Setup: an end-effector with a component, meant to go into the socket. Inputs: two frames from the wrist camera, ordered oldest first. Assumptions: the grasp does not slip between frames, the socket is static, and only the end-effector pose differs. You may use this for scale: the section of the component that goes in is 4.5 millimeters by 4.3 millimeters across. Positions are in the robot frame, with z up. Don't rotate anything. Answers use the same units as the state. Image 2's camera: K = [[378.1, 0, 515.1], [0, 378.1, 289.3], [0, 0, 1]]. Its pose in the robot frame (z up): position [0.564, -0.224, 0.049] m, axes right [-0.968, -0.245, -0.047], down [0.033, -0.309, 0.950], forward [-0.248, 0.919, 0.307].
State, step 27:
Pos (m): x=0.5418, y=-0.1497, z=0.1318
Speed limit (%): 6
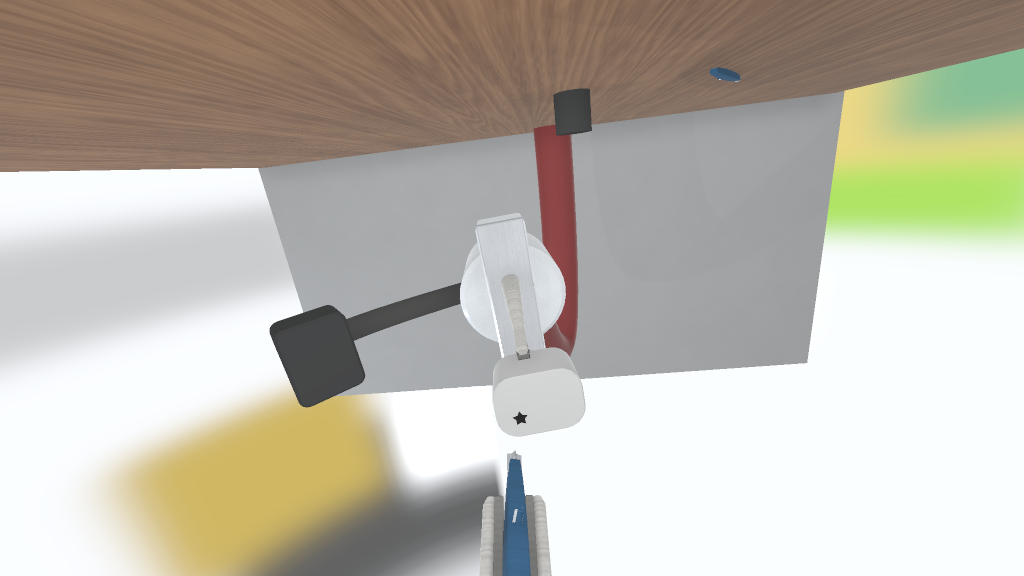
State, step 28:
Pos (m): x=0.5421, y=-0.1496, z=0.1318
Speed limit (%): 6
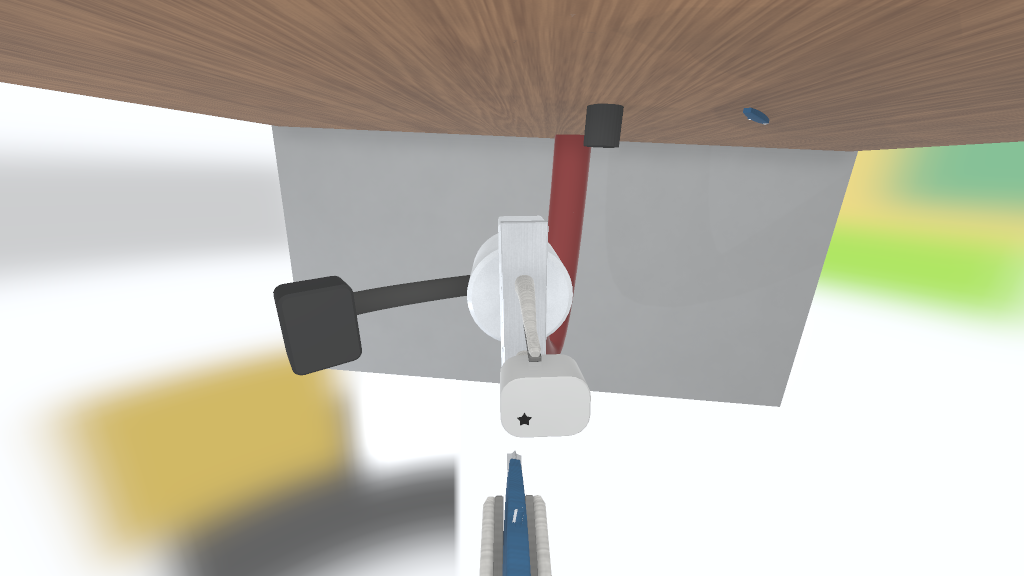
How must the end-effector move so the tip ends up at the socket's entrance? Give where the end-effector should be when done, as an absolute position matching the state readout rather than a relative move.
x=0.5367, y=-0.1414, z=0.1250
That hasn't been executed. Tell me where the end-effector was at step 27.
x=0.5418, y=-0.1497, z=0.1318
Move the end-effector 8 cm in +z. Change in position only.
x=0.0000, y=0.0000, z=0.0800
